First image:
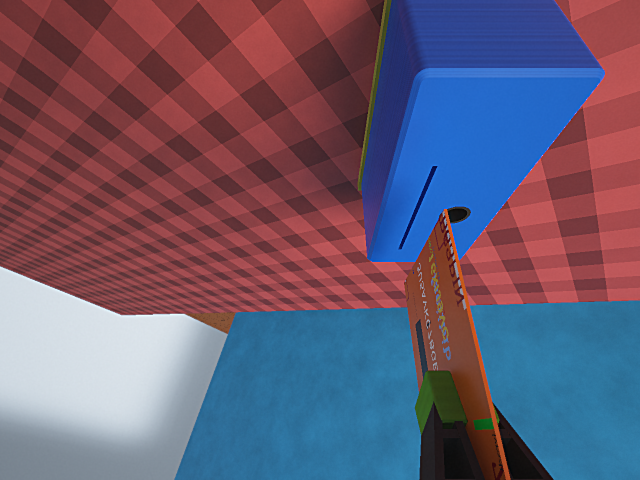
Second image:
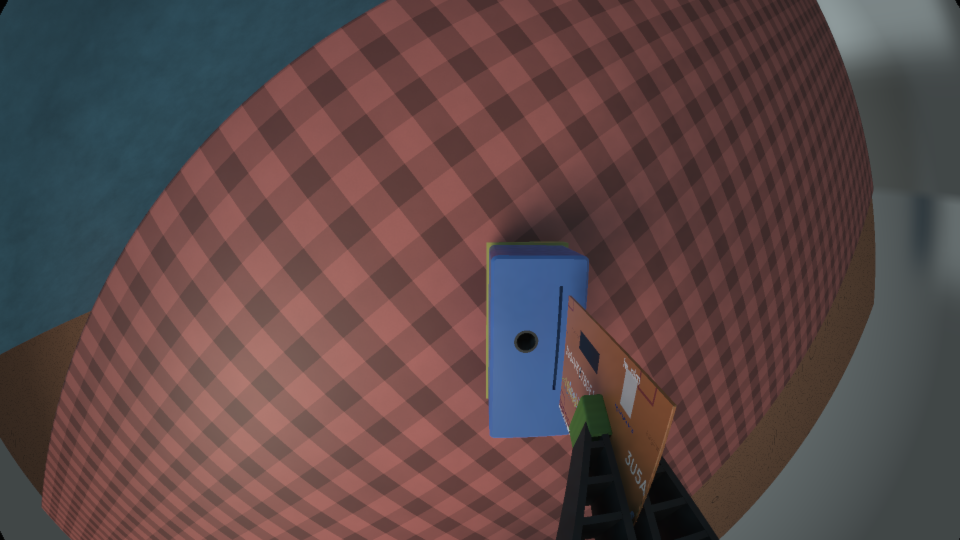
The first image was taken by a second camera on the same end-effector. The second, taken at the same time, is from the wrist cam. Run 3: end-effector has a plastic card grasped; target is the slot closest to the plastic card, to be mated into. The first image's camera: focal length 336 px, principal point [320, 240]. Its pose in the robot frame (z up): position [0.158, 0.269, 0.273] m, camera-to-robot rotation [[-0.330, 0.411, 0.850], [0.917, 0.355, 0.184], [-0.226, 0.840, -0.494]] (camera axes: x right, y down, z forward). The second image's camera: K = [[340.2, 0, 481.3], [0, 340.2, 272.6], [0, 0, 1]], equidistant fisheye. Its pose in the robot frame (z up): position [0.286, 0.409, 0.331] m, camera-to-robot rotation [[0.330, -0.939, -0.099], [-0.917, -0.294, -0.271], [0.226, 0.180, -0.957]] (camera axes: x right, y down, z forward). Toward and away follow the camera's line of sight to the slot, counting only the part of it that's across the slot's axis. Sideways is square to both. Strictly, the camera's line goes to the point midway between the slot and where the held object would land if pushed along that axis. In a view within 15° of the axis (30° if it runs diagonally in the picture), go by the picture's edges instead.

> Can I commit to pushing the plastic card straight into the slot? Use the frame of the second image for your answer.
Yes. It's lined up and straight, so push it straight in.
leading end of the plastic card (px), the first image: [421, 252]
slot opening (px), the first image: [414, 215]
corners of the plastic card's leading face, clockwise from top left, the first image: [442, 211], [445, 211], [406, 281], [404, 281]
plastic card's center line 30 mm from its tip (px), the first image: [435, 336]
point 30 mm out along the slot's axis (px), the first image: [426, 288]
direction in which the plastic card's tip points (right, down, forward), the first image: [0.00, -0.86, 0.51]
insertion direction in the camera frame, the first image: [0.00, -0.86, 0.51]
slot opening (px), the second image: [558, 341]
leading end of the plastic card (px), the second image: [565, 354]
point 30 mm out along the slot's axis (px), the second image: [573, 368]
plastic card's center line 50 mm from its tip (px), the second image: [600, 418]
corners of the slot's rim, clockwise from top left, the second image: [559, 287], [563, 287], [555, 388], [552, 388]
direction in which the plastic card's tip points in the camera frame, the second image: [0.00, -0.19, 0.98]
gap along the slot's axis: 16.3 mm
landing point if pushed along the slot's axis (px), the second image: [557, 340]
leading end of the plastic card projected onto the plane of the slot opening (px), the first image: [414, 215]

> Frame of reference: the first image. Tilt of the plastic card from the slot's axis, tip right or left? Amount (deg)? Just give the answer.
0.0°

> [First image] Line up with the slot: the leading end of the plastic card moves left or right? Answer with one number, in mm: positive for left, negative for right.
0.2
